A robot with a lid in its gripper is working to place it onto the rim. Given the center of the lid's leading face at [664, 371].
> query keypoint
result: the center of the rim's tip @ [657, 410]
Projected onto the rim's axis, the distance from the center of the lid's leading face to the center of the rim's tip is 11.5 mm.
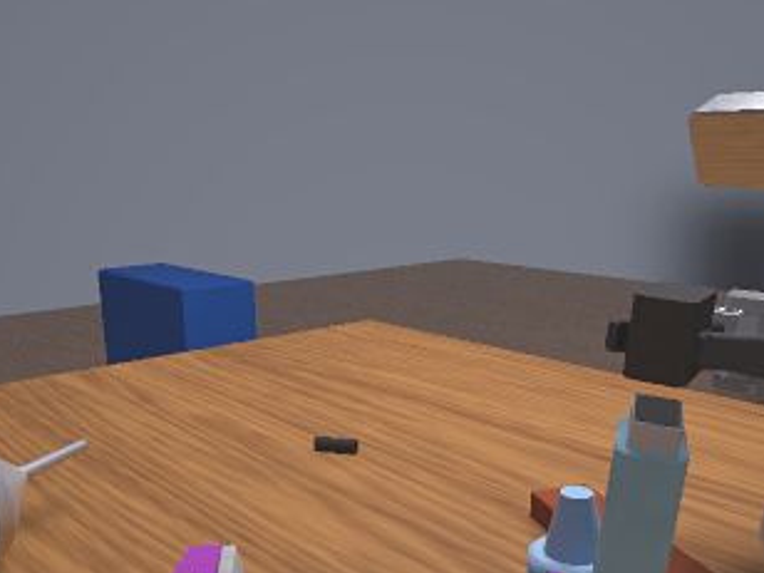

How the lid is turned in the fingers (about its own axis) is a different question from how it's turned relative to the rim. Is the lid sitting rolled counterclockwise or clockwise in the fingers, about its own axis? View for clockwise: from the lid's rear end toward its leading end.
counterclockwise
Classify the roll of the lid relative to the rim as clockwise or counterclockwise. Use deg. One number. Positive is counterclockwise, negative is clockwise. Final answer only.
-14
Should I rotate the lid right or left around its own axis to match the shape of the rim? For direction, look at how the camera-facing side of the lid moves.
right
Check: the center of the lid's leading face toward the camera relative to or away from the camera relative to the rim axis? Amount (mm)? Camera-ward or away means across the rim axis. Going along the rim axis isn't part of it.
Unclear from this view: probably between 2.0 mm toward and 11.0 mm away. I'd look again from closer, or from another side.
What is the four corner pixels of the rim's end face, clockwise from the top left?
[633, 392], [681, 400], [684, 431], [630, 421]
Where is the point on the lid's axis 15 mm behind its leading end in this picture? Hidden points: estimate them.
[671, 328]
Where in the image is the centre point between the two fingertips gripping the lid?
[652, 341]
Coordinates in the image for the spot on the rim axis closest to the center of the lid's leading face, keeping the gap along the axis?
[663, 377]
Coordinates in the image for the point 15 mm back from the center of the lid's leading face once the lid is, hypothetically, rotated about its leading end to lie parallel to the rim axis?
[672, 328]
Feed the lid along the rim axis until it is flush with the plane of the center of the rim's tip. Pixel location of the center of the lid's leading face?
[658, 403]
